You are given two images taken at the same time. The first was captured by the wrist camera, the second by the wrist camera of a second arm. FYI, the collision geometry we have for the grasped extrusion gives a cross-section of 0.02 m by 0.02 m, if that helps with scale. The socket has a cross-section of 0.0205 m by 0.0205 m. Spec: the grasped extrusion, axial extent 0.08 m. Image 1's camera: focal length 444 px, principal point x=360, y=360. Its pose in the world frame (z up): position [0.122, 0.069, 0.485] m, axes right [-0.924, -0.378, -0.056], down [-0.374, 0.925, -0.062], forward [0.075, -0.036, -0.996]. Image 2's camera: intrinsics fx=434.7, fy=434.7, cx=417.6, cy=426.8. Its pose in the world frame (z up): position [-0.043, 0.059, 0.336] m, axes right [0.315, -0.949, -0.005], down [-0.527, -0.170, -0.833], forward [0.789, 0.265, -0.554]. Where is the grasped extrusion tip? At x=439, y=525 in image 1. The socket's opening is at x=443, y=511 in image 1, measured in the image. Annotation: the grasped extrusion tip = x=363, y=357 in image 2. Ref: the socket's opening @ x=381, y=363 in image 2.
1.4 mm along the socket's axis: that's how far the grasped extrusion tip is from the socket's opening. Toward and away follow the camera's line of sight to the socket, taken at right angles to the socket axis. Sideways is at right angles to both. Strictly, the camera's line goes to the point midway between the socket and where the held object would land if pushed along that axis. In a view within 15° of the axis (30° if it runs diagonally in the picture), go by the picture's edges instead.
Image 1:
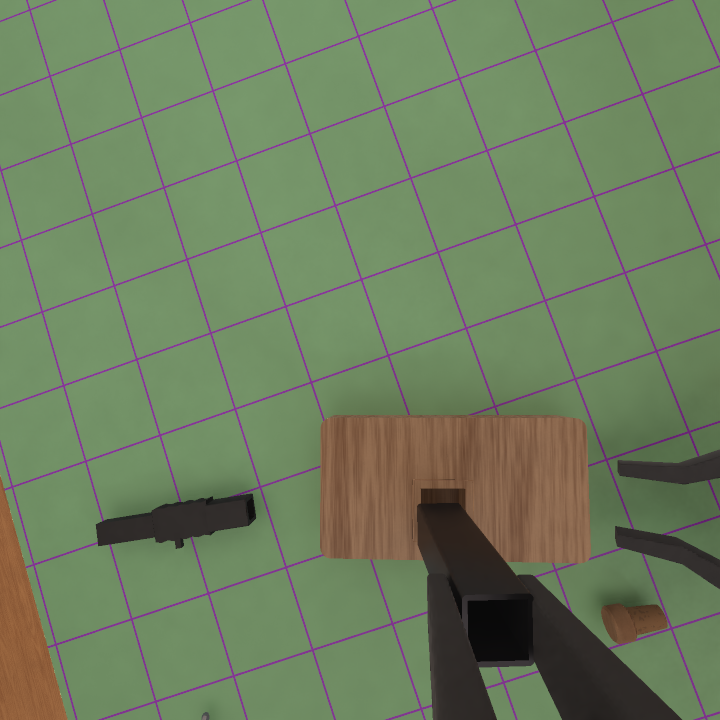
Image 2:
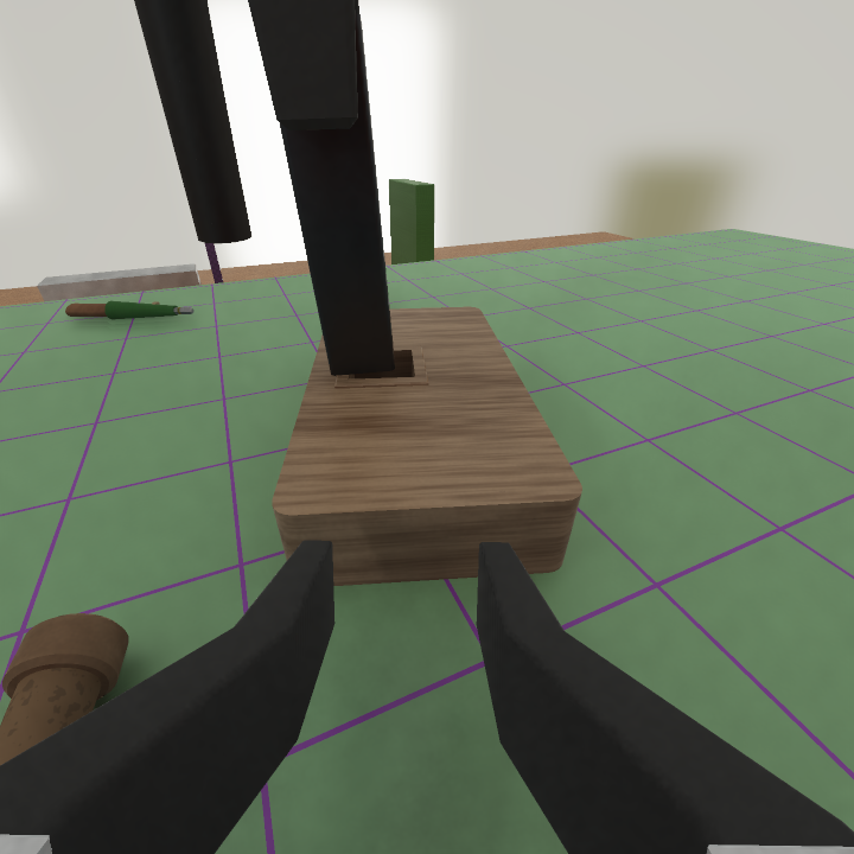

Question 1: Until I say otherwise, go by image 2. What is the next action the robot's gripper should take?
Tilt the grasped extrusion's rear end 3° right and 4° to the far side, pivoting on its tip. Move the grasped extrusion 6 mm right and 2 mm to the near side. Then slide it straight in.
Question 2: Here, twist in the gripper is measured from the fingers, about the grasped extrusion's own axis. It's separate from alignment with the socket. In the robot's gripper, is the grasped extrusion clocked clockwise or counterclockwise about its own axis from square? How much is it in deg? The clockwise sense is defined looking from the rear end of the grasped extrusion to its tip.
0°
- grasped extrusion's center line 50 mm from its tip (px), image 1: x=468, y=577
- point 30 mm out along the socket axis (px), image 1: x=453, y=532
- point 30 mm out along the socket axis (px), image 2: x=376, y=268
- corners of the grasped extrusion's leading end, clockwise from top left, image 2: x=334, y=345, x=392, y=340, x=395, y=370, x=330, y=376
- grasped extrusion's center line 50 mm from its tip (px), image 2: x=337, y=184
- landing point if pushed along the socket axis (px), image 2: x=363, y=361
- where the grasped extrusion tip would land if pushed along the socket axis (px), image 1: x=438, y=524
